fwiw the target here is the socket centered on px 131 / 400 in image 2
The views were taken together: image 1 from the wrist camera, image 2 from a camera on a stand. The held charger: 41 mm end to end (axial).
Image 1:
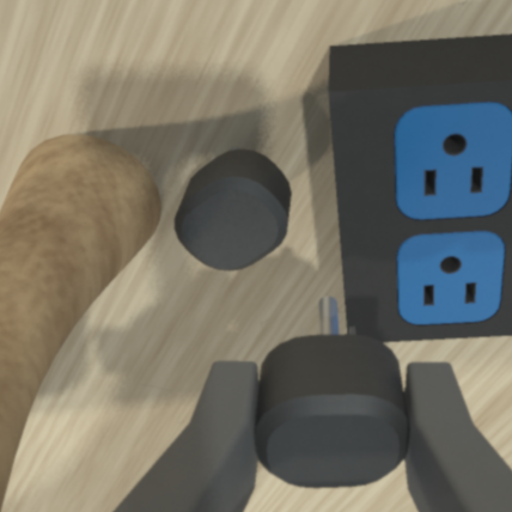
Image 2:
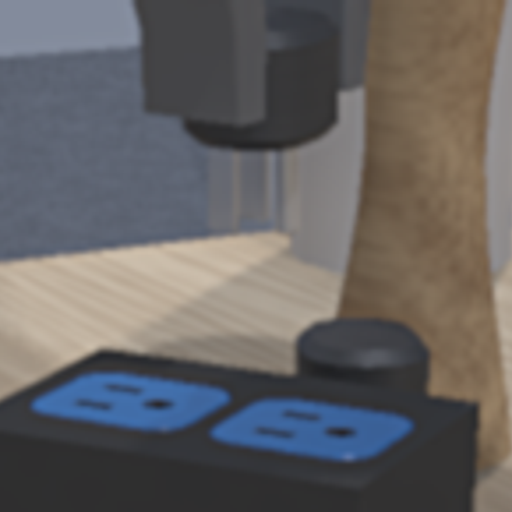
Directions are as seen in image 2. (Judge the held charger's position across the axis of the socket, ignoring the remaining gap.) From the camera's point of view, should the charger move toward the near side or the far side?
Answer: Toward the near side.
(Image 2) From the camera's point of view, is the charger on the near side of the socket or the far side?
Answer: The far side.
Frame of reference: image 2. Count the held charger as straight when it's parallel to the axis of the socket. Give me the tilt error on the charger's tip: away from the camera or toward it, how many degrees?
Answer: Away from the camera, 1.8°
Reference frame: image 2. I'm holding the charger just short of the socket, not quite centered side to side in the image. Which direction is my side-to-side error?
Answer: Rightward.
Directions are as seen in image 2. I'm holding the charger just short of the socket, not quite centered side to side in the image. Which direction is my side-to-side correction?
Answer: Leftward.
